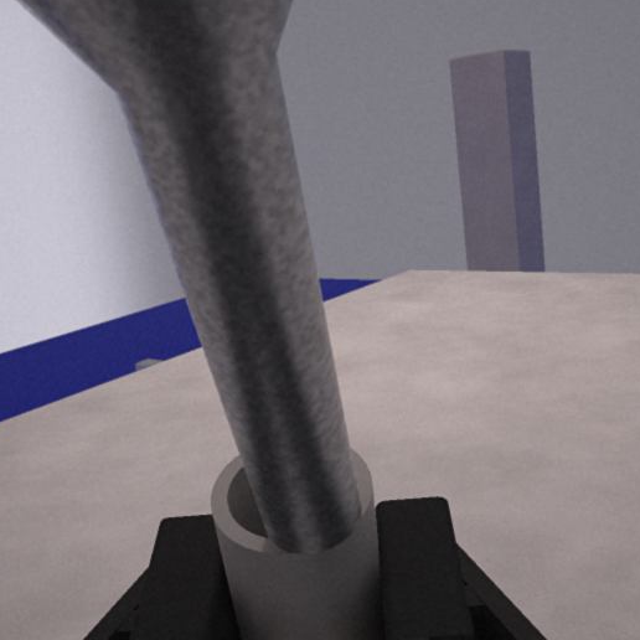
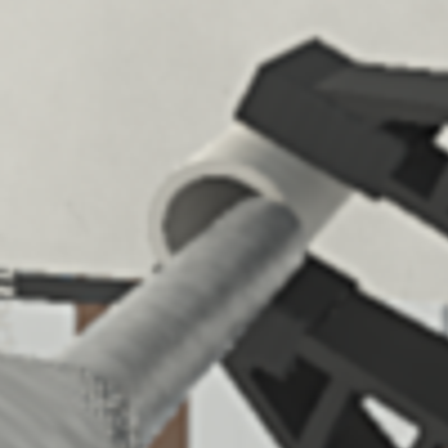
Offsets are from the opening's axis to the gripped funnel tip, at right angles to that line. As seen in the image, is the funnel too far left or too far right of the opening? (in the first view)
Too far right
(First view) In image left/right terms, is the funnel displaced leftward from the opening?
No
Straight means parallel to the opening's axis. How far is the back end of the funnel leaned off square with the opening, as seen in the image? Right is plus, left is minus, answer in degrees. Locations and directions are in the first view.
-5°
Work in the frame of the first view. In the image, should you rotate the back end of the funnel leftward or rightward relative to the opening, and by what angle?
Rightward, 5°
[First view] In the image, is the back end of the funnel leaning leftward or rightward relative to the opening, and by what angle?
Leftward, 5°
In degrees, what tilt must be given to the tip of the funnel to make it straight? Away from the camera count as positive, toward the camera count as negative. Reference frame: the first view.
+2°
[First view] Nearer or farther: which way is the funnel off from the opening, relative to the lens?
Nearer
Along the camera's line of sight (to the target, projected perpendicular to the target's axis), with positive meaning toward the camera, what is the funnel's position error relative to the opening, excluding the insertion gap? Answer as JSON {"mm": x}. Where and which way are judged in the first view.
{"mm": 5}
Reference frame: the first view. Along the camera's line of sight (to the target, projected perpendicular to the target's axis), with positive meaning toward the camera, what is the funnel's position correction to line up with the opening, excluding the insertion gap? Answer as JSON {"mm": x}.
{"mm": -5}
